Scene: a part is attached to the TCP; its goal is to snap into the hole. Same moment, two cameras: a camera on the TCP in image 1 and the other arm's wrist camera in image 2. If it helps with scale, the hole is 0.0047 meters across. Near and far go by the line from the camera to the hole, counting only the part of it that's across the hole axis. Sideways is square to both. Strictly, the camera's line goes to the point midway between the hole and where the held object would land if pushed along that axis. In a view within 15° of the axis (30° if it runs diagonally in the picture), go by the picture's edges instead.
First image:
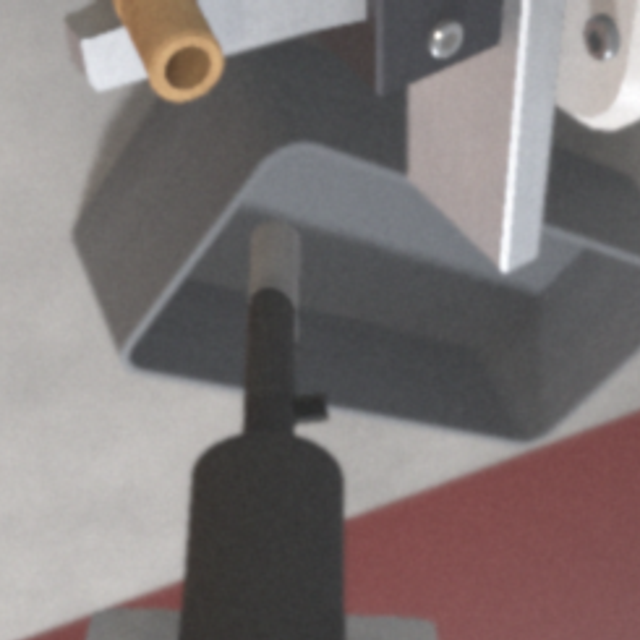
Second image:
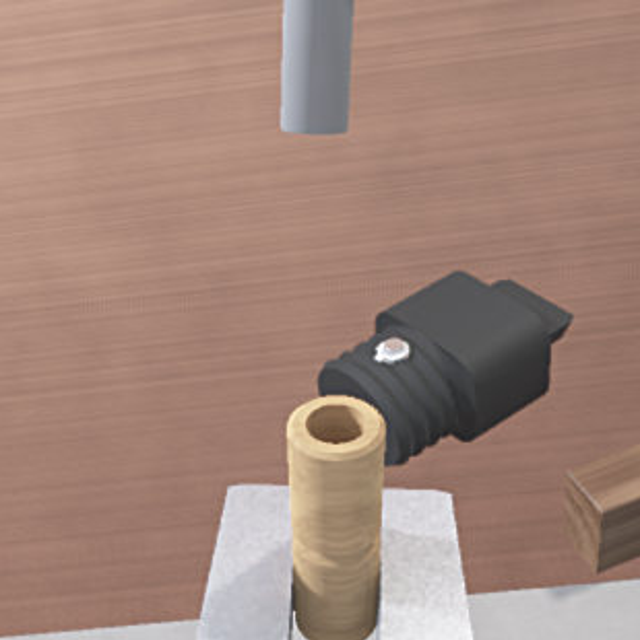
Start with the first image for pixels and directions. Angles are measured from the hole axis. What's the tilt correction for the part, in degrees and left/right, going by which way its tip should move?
19° left
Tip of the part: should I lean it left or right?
Left.
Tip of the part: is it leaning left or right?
Right.
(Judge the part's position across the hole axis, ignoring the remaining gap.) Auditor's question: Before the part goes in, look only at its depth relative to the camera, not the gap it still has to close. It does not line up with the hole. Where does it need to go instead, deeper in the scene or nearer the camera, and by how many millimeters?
Nearer the camera, 1.3 mm
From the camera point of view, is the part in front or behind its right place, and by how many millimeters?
Behind, 1.3 mm
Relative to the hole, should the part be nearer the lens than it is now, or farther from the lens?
Nearer
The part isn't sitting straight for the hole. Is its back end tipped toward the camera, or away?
Toward
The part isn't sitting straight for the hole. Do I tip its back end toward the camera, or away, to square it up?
Away
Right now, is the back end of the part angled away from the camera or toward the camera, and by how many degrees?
Toward the camera, 8 degrees
